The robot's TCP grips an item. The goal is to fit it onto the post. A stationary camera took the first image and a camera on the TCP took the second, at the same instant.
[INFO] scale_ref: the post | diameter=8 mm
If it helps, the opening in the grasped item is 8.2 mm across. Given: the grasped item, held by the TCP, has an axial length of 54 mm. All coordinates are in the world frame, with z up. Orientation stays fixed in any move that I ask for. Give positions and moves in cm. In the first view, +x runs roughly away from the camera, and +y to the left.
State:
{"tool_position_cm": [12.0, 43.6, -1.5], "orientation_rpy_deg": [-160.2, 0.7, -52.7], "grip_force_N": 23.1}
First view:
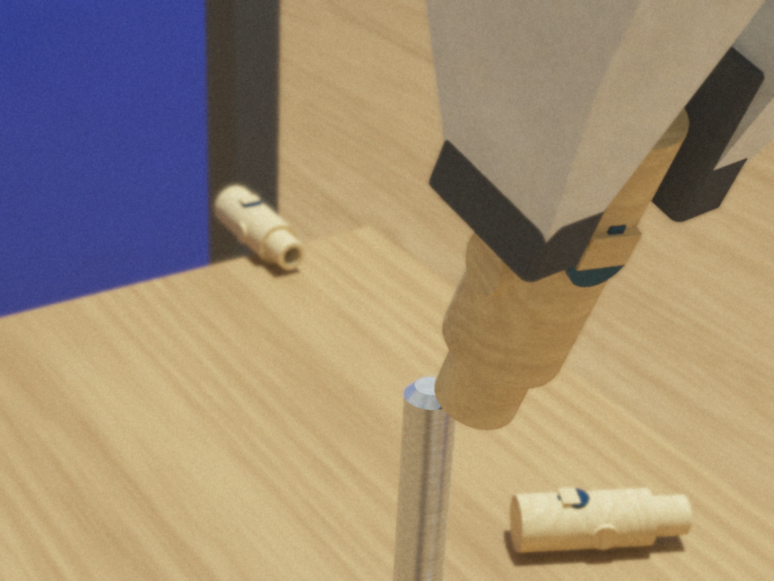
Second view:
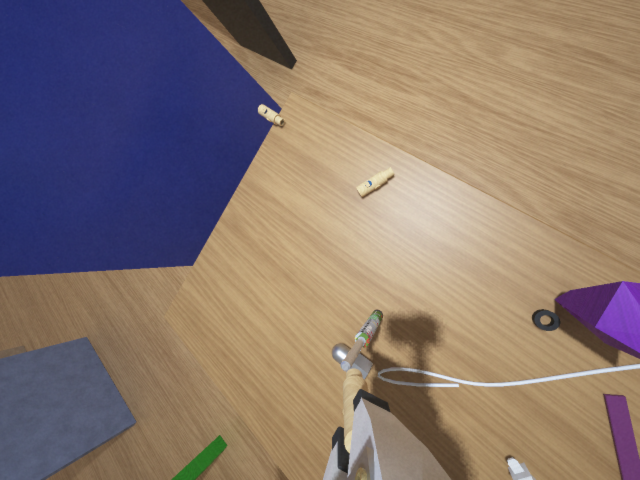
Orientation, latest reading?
[-160.2, 0.7, -52.7]

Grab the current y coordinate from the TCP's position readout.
43.6

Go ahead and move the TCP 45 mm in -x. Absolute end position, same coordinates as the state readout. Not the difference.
[7.5, 43.6, -1.5]

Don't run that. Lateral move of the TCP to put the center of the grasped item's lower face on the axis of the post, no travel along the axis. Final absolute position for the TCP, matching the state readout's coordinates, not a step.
[12.7, 44.1, -1.5]
